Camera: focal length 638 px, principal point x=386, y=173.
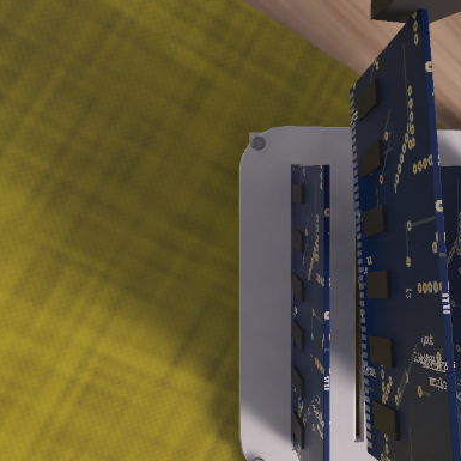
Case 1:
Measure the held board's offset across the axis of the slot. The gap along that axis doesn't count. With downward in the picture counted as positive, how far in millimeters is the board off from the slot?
-20.1 mm
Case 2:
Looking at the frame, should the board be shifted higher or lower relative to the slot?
Lower
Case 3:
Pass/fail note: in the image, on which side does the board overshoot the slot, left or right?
Left
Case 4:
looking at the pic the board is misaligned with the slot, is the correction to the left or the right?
to the right
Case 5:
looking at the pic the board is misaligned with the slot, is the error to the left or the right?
to the left
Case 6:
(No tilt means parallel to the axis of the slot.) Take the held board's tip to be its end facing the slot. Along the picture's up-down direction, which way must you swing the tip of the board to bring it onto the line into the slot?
Upward
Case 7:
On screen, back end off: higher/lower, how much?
Higher, 11°
